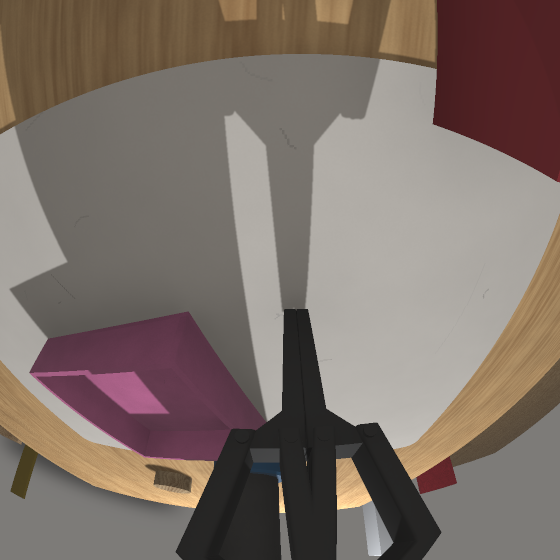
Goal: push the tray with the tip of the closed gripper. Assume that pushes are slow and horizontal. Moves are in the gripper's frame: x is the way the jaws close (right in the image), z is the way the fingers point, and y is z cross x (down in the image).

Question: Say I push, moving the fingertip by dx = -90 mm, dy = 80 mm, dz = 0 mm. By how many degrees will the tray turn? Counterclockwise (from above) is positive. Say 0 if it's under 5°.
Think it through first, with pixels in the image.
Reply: The push goes from [295, 322] to [162, 397].
In the image, it goes mostly left.
The center of mass is at [158, 402]. Projected to the push's height, it's at [159, 398].
The push's line passes through the center of mass.
Pushing left, through the center of mass, slides it with almost no turn.
Answer: 0

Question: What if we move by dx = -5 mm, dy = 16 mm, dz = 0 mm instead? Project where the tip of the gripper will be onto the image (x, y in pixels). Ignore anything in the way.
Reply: [284, 344]

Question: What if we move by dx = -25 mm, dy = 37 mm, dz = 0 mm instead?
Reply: [247, 366]

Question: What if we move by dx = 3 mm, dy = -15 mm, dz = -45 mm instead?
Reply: [313, 387]
